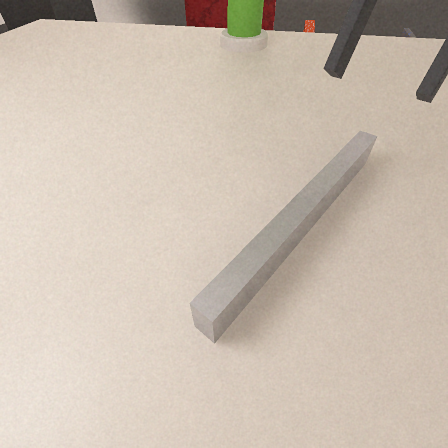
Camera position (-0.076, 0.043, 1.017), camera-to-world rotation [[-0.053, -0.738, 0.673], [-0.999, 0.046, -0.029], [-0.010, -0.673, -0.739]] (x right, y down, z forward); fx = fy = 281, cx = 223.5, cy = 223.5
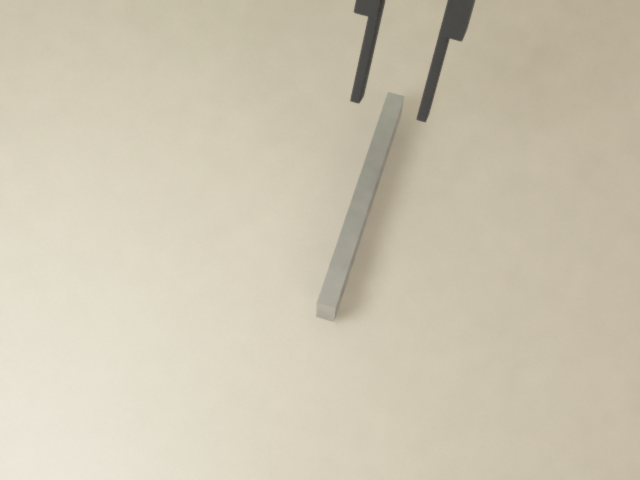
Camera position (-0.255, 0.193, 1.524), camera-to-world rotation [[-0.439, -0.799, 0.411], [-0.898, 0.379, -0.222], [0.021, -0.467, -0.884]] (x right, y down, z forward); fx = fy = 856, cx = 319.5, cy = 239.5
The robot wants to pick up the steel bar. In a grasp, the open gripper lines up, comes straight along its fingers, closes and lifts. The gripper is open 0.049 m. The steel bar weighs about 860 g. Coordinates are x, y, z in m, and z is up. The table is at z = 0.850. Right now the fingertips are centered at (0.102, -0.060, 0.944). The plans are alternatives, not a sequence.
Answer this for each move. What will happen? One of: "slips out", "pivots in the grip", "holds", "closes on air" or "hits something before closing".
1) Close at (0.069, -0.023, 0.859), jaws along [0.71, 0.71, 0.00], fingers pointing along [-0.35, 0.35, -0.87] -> holds
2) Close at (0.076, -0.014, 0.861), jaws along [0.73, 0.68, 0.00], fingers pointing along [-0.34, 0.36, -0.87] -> holds
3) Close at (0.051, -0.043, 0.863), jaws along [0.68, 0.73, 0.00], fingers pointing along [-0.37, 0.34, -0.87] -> hits something before closing
